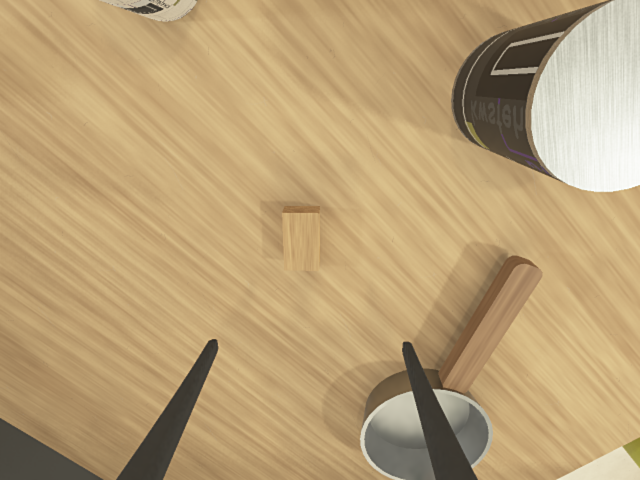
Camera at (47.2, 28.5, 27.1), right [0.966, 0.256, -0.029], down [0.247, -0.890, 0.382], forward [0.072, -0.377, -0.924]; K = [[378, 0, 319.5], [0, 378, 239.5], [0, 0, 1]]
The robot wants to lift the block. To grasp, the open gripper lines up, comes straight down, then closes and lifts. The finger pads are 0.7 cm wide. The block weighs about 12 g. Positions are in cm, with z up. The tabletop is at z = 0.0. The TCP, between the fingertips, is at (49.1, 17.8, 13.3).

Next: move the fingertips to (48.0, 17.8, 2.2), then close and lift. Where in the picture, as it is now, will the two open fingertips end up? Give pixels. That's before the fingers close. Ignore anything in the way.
(245, 243) and (361, 243)

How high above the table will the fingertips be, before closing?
2.2 cm

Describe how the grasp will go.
The fingers miss it, and close on air.

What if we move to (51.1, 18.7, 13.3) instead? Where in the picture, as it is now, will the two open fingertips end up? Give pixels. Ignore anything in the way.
(266, 338) and (453, 340)

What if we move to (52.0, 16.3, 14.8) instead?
(269, 408) and (461, 411)
